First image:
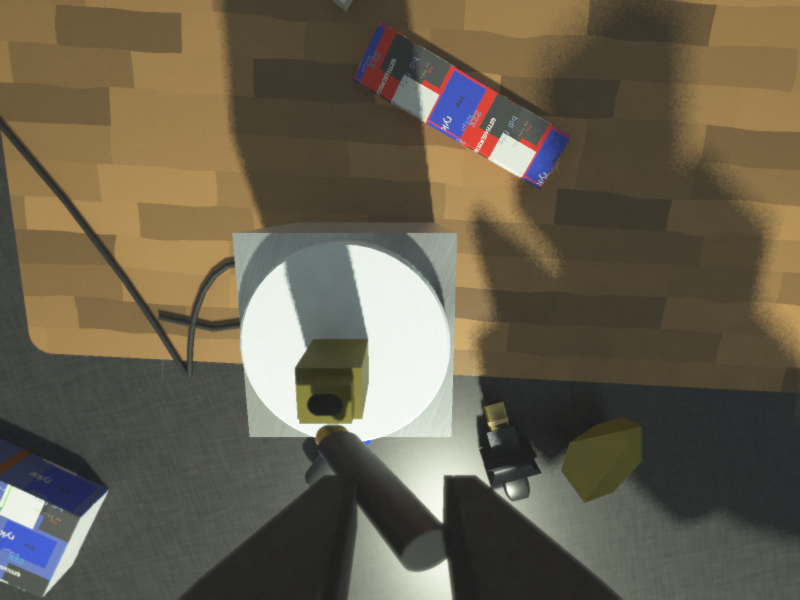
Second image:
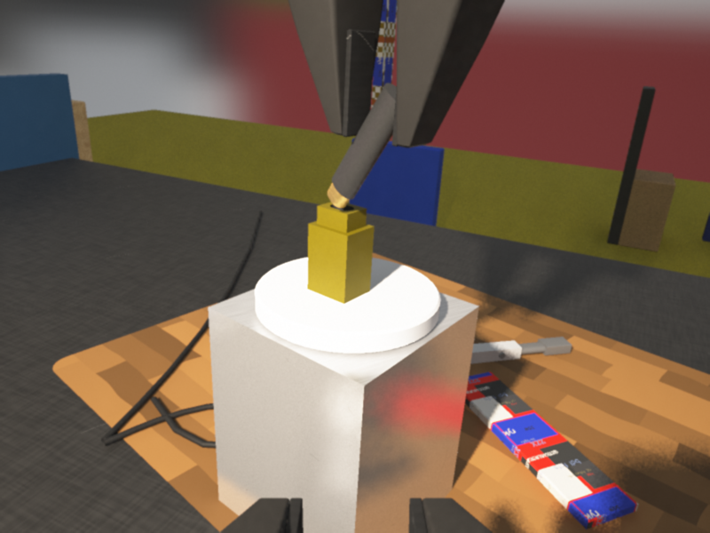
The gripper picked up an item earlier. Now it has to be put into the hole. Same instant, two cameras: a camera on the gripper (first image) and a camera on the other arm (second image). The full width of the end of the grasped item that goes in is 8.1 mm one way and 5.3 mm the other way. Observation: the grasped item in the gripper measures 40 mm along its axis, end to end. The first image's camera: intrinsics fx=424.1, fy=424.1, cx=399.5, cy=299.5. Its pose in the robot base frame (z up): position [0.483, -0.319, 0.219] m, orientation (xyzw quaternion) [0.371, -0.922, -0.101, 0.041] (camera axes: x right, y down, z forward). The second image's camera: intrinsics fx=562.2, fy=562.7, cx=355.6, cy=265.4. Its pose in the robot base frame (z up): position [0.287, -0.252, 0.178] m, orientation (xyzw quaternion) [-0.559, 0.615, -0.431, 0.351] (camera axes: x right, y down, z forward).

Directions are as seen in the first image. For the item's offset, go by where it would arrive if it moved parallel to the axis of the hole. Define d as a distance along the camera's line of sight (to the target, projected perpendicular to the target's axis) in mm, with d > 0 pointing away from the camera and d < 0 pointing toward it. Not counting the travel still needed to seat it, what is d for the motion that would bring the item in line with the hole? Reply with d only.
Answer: -4.6
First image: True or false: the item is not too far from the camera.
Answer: False
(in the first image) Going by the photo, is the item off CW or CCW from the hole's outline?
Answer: It's off 17° CW.
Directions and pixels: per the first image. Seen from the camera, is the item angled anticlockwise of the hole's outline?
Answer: No
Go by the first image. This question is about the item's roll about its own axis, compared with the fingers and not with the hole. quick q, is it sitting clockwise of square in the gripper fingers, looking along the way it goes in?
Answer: yes
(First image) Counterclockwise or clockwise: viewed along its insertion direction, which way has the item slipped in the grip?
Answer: It has slipped clockwise in the grip.
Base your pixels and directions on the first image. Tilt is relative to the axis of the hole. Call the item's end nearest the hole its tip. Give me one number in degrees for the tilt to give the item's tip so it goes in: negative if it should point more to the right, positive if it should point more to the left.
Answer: -30°
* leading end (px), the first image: (330, 434)
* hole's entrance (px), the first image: (324, 405)
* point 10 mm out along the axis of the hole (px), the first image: (316, 426)
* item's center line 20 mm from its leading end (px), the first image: (370, 481)
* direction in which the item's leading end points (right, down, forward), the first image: [-0.52, -0.19, 0.83]
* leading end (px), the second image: (336, 199)
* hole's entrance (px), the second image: (342, 207)
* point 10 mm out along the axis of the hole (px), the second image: (343, 177)
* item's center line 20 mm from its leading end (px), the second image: (364, 150)
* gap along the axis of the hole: 4.1 mm
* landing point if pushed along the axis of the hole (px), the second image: (335, 211)
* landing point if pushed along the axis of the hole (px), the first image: (333, 426)
